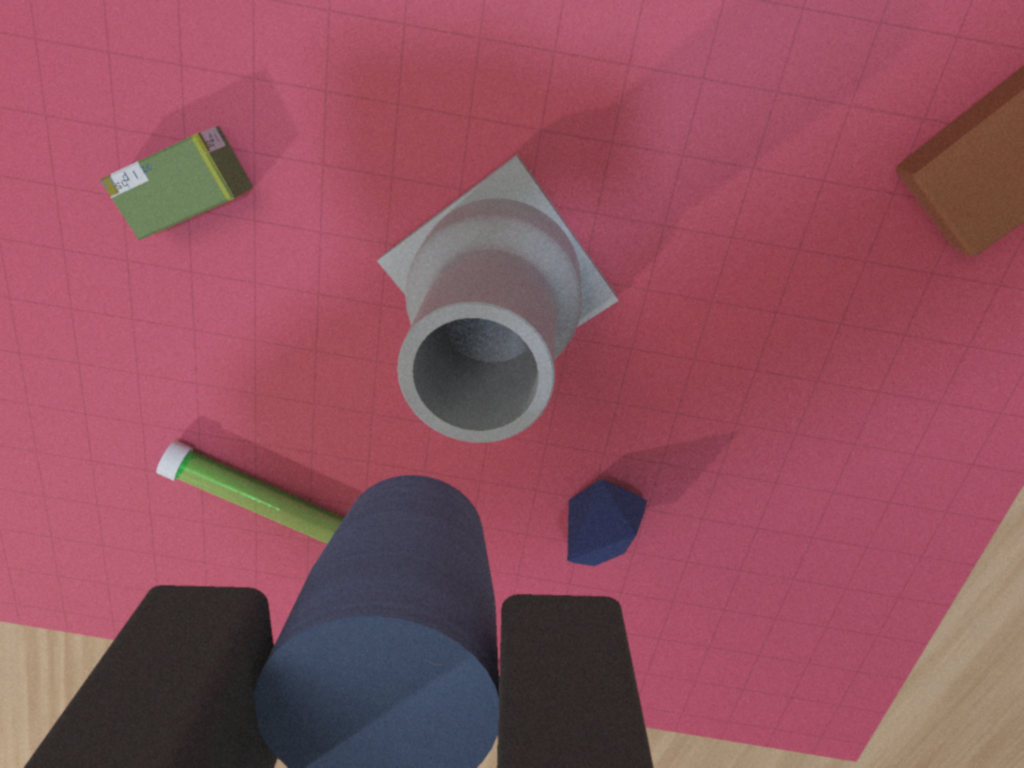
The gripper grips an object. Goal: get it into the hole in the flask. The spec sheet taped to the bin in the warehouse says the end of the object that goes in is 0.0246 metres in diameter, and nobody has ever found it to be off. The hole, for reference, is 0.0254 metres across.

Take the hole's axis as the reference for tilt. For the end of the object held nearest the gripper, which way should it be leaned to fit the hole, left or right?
left
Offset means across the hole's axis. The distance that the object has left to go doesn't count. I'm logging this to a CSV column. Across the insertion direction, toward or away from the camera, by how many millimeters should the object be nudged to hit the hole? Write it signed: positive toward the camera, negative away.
4.4
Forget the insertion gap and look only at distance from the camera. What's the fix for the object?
Move it toward the camera.
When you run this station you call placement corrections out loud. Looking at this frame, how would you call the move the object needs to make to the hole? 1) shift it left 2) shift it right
2
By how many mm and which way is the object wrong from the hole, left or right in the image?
3.2 mm left
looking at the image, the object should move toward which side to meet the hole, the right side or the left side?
the right side
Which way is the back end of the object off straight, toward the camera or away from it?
Toward the camera, by 5.8°.
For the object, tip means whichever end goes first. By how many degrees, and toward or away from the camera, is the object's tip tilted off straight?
5.8 degrees, away from the camera.
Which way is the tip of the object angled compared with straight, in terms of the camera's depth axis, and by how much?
Away from the camera, 5.8°
